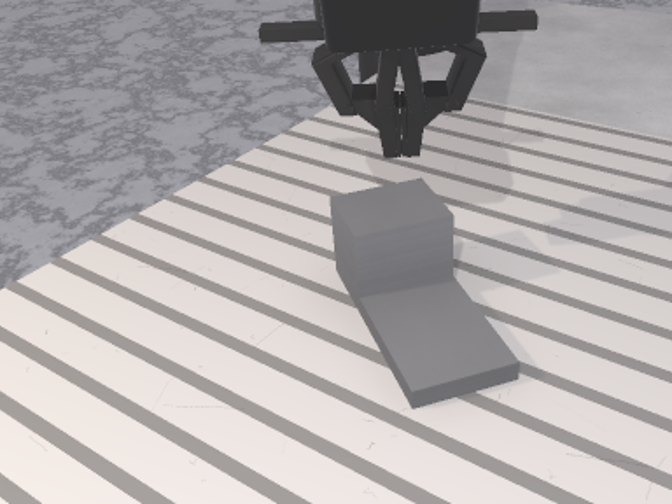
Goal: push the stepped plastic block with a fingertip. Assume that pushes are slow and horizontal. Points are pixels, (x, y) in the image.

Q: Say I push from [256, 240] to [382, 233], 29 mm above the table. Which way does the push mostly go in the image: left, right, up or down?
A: right

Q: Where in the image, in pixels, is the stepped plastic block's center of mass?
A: [402, 268]

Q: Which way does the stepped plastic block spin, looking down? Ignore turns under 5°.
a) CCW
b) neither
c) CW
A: c
